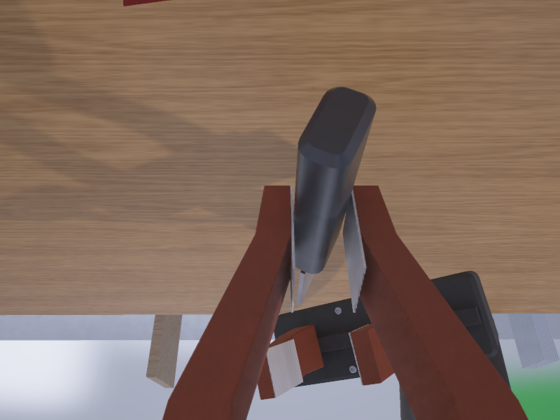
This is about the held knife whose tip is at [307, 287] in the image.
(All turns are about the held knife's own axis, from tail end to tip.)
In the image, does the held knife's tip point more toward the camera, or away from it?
Away

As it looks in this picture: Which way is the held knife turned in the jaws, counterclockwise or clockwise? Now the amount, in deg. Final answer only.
Clockwise, 25°

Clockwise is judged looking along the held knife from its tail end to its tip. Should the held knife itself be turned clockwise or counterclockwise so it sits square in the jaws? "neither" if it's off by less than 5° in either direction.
Counterclockwise

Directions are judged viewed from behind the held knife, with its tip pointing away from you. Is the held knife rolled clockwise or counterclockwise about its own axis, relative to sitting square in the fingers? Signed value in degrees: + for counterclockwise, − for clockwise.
-25
